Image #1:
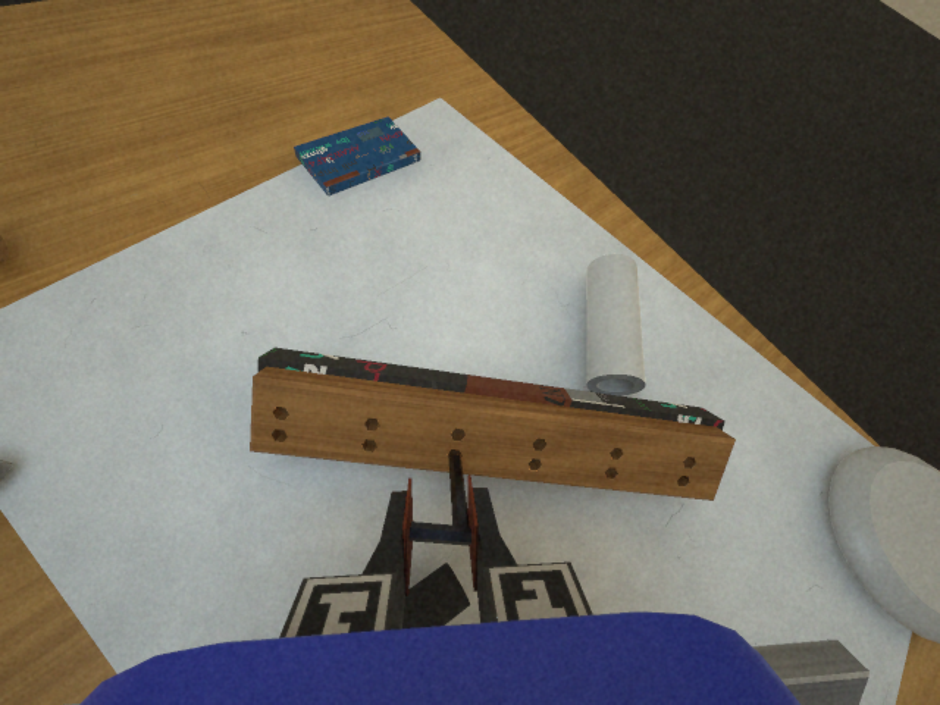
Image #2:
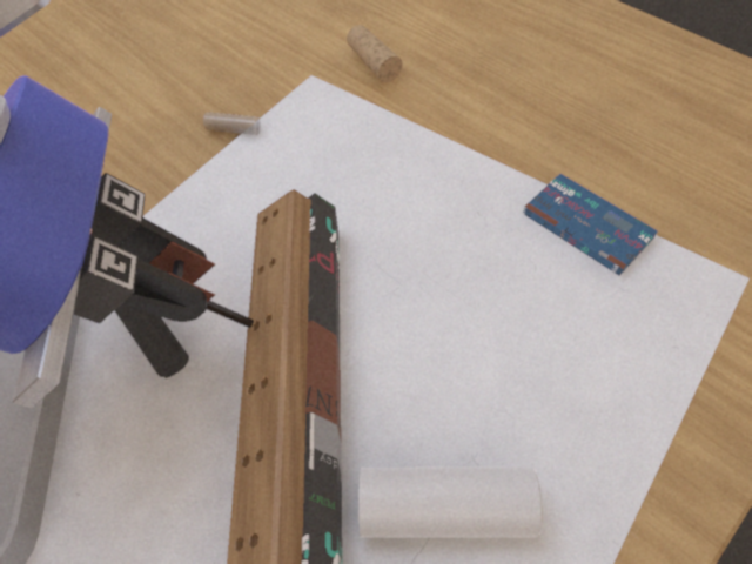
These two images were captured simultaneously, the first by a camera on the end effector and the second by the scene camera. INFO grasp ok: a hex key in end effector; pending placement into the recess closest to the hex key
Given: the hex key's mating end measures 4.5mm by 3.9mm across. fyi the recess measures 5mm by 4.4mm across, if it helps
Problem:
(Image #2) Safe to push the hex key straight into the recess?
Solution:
Yes. It's lined up and straight, so guide it straight in.
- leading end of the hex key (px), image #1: [455, 459]
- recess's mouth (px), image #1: [454, 455]
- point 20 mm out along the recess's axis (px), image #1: [457, 489]
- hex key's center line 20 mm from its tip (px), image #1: [458, 494]
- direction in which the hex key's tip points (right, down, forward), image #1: [-0.10, -0.26, 0.96]
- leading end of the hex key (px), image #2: [251, 323]
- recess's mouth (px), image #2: [256, 325]
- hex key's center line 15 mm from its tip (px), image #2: [222, 311]
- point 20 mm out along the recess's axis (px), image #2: [217, 308]
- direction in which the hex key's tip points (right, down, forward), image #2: [0.66, 0.39, 0.64]
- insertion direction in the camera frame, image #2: [0.66, 0.40, 0.64]
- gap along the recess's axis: 2.7 mm
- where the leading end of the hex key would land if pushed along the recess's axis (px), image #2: [255, 326]
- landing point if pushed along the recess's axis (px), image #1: [454, 456]
